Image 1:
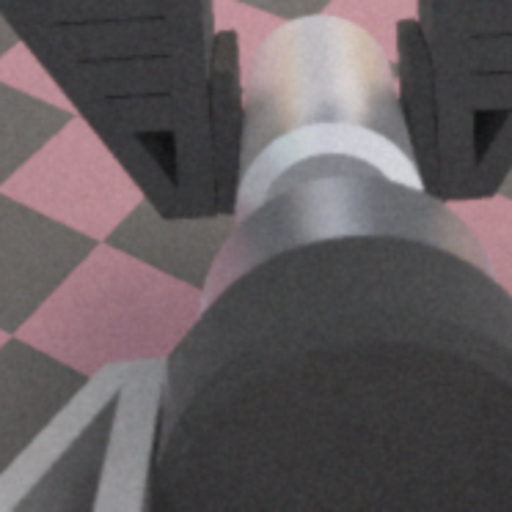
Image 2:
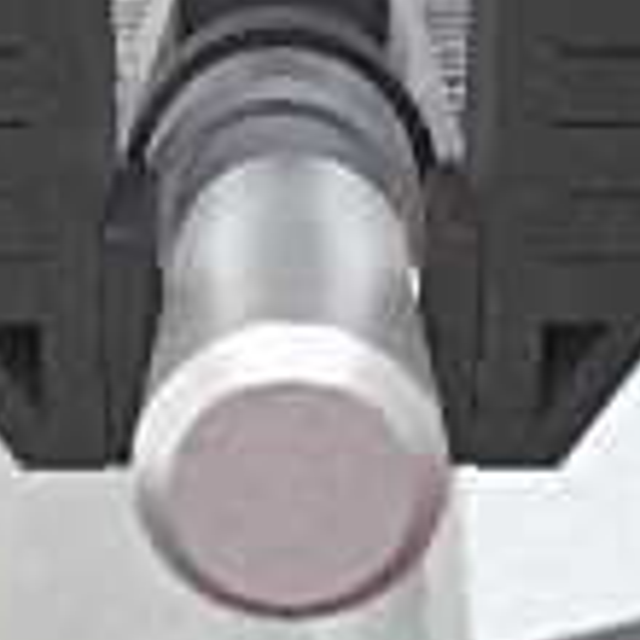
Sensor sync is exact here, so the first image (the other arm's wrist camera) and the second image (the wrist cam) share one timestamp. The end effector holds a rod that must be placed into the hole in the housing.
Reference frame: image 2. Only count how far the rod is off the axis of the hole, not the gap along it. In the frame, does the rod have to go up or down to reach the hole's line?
It has to go down in the frame.
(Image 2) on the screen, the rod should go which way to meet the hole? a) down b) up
a
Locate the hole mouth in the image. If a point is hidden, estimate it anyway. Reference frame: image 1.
(351, 320)
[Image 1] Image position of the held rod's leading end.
(331, 222)
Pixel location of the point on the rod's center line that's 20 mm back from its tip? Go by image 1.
(324, 145)
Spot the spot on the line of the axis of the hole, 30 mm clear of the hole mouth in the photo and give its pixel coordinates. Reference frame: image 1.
(336, 178)
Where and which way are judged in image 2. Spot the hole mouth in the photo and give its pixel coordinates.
(279, 228)
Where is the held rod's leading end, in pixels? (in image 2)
(290, 265)
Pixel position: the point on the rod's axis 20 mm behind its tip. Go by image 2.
(290, 357)
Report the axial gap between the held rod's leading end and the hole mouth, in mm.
15.5
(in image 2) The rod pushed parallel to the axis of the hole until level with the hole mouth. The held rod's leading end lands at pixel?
(290, 210)
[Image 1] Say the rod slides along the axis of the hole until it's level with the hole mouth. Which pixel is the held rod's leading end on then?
(338, 302)
